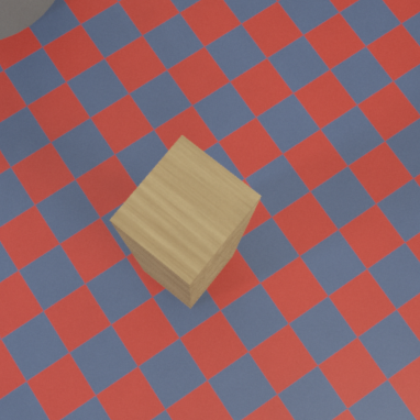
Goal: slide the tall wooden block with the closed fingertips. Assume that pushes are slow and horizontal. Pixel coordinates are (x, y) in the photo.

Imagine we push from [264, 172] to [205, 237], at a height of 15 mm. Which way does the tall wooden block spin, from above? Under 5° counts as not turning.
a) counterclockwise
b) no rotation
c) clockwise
b
